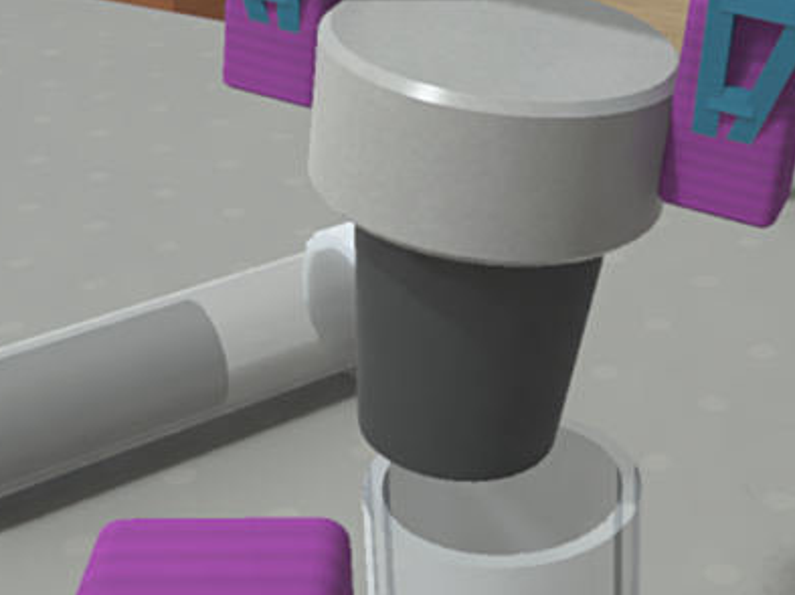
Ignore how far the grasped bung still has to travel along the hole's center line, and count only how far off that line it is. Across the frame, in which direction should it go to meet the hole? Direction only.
right
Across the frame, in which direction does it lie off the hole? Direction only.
left
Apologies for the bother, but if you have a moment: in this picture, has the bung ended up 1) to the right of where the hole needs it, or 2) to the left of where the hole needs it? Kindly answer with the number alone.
2
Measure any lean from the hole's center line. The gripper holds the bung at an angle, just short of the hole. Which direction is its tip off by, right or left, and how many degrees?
Left, 8 degrees
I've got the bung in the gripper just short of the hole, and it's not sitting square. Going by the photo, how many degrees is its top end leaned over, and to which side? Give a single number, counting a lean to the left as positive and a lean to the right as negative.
-8°
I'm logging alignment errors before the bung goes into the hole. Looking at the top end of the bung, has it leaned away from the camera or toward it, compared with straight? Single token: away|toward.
toward
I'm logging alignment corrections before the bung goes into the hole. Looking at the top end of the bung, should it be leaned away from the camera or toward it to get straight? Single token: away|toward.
away
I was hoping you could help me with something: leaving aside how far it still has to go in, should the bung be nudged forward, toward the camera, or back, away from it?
forward
